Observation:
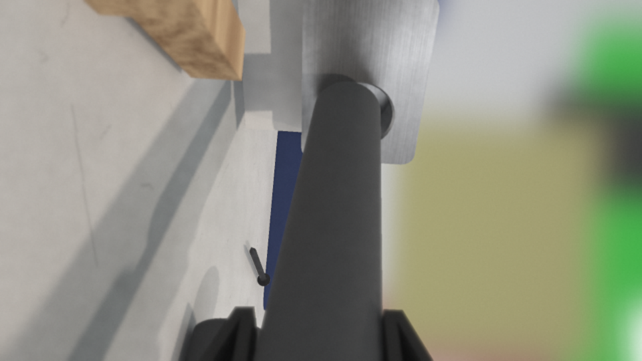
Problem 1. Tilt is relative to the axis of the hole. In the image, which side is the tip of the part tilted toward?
Right

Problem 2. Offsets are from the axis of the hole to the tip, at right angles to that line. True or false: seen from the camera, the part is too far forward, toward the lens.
True

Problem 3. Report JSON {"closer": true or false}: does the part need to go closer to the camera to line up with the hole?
{"closer": false}

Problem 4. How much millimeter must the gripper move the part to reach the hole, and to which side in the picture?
5 mm to the right

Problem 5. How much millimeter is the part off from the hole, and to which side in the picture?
5 mm to the left

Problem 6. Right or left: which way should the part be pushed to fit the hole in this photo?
It should be pushed to the right.
